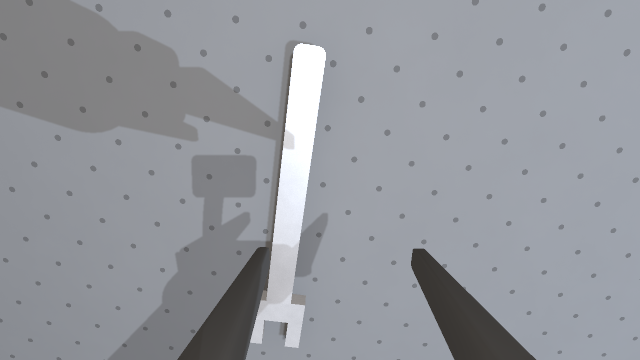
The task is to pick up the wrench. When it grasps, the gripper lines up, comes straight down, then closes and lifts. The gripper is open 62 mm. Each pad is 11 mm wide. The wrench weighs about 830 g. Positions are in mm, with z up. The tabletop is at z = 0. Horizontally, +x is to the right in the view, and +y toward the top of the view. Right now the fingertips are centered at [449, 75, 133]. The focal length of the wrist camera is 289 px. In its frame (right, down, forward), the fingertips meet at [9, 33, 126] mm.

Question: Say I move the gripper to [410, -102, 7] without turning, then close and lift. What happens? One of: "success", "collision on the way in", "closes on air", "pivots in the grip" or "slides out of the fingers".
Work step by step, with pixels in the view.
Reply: Open fingertips: [260, 335] and [319, 335]
Their height above the table: 7 mm
Way in: a finger hits the wrench at [258, 337].
Answer: collision on the way in

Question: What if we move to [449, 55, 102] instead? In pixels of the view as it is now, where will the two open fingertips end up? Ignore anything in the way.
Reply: [280, 255] and [391, 256]

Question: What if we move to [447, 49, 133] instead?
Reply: [267, 303] and [401, 304]

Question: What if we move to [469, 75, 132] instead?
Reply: [314, 255] and [455, 256]

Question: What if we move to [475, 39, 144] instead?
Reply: [328, 340] and [470, 341]
